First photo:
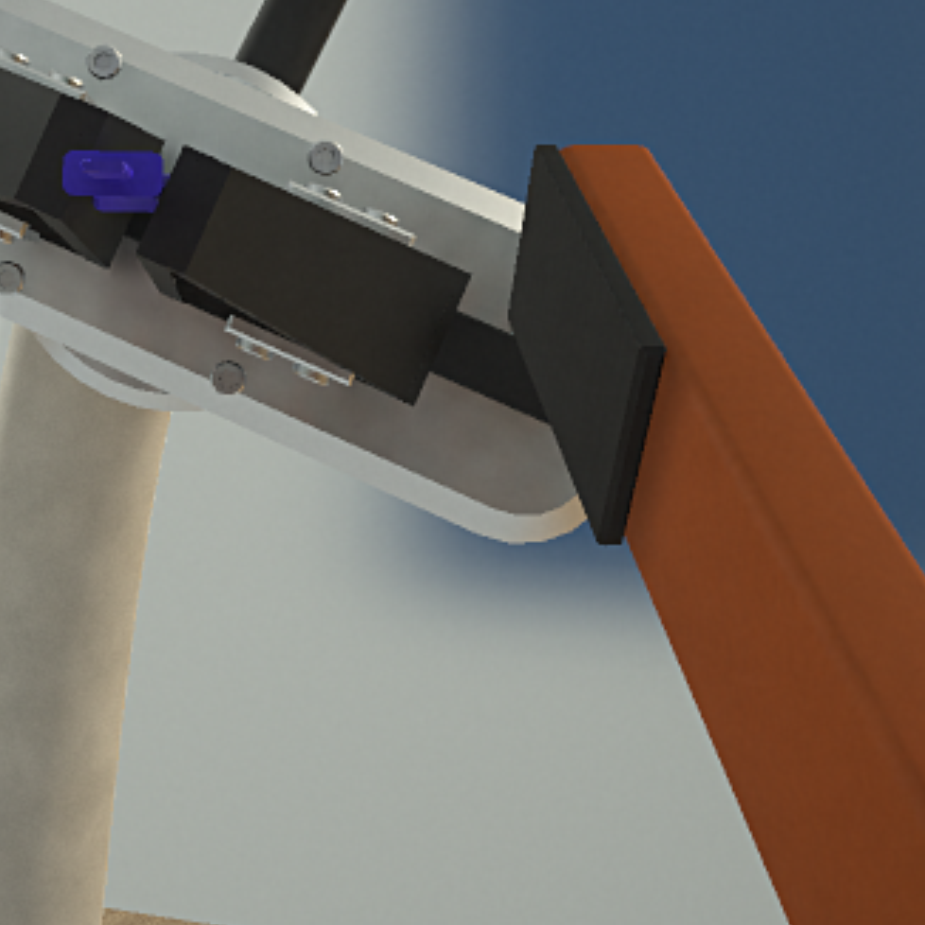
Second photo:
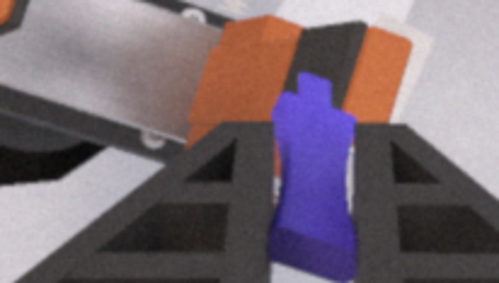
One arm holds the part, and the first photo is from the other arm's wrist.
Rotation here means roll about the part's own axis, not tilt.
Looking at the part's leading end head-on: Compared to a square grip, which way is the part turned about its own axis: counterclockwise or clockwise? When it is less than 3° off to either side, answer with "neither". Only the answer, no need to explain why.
Counterclockwise
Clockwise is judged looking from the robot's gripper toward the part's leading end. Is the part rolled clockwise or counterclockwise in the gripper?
Clockwise
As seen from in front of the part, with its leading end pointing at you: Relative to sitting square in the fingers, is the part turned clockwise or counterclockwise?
Counterclockwise
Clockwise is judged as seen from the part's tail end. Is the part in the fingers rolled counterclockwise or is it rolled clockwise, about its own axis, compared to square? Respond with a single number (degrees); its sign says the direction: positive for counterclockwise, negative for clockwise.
-22
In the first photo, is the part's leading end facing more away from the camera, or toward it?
Toward
